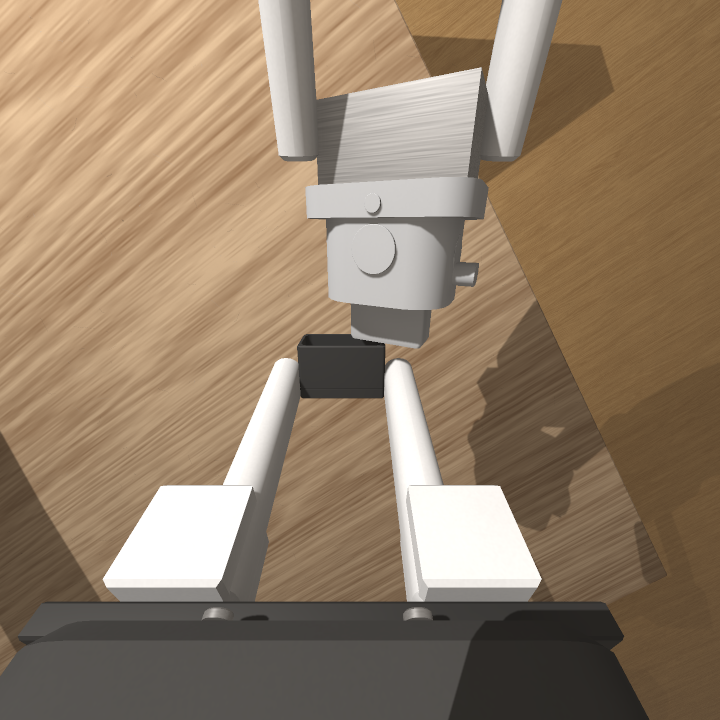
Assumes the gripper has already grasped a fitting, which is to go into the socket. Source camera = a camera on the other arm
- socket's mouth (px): (342, 339)
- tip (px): (389, 338)
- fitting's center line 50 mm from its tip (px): (395, 204)
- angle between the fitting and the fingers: 14°
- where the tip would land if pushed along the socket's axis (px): (389, 342)

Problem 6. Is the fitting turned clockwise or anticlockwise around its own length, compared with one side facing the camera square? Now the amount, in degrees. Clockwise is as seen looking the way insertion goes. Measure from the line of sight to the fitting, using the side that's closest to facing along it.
clockwise, 20°

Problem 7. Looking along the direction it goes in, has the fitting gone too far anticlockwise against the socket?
No

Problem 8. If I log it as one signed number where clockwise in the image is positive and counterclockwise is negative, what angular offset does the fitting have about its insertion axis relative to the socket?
26°

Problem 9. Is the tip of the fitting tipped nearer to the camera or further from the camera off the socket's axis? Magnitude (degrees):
further, 3°

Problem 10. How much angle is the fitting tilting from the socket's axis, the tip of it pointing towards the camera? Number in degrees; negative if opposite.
-3

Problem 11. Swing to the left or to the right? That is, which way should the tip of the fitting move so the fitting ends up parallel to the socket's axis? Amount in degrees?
0°

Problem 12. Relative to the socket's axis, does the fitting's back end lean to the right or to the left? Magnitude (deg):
0°

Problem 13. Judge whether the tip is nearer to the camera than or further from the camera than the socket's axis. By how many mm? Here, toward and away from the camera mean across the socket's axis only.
nearer, 3.3 mm

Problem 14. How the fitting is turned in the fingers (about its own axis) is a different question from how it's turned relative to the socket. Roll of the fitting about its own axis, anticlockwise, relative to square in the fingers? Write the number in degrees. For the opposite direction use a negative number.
-26
